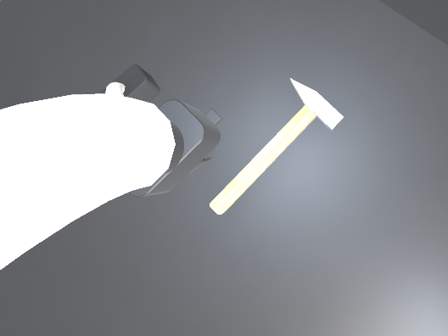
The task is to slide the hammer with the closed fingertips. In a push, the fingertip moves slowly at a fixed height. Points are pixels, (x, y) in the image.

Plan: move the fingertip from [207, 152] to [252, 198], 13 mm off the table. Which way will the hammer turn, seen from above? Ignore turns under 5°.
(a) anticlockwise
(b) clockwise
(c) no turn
a
